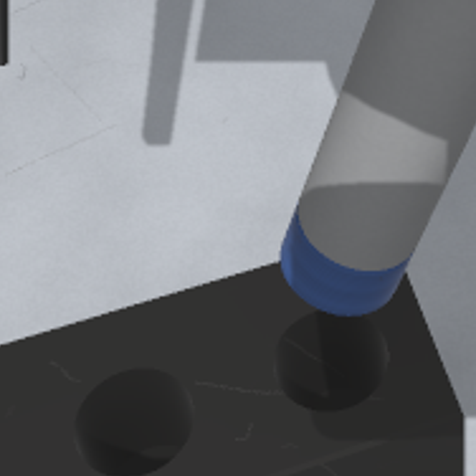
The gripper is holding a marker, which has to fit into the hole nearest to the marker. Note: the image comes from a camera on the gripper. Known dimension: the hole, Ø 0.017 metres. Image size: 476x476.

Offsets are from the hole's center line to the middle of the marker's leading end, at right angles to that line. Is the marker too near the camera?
Yes
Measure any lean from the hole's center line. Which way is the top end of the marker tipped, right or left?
It's tipped right.
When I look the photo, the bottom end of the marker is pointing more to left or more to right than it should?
left
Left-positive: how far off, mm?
-3 mm
